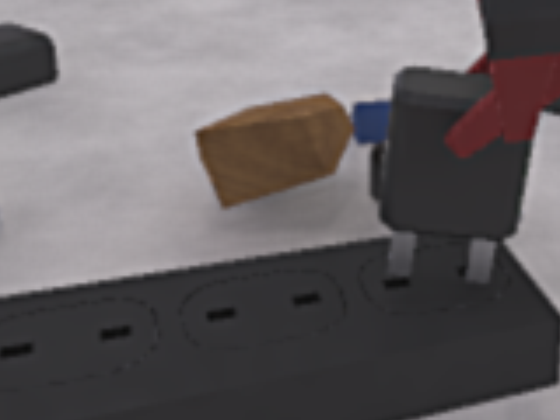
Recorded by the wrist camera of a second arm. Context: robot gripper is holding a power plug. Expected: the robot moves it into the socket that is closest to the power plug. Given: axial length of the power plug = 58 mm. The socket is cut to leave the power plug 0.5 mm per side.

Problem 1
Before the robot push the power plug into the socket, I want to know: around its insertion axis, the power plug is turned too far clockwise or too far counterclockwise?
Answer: Too far clockwise
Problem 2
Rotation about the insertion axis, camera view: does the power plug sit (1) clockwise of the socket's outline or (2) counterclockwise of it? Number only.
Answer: 1
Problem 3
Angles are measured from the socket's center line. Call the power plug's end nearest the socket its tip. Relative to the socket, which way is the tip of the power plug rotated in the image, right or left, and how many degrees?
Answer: Left, 6 degrees
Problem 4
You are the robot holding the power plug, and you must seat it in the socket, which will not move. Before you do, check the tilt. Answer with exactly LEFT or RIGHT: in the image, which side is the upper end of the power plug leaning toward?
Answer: RIGHT
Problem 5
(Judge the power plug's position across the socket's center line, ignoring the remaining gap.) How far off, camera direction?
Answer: 5 mm too close to the camera.
